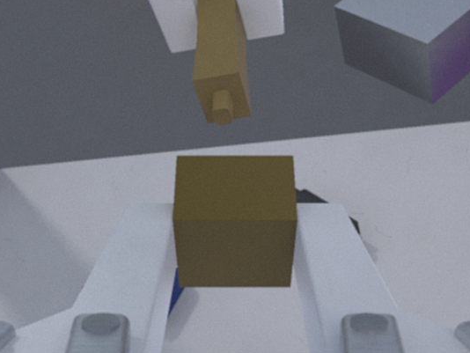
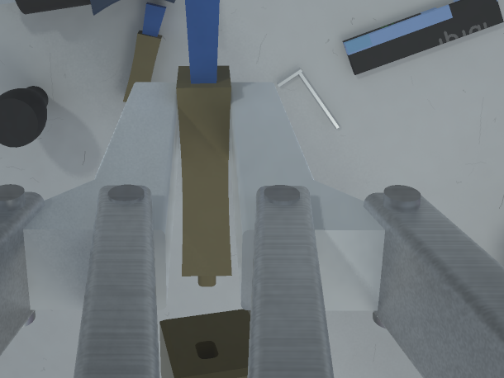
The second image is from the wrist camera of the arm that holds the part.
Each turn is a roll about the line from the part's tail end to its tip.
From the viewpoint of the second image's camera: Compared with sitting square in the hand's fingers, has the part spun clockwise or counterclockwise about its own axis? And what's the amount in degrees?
0°
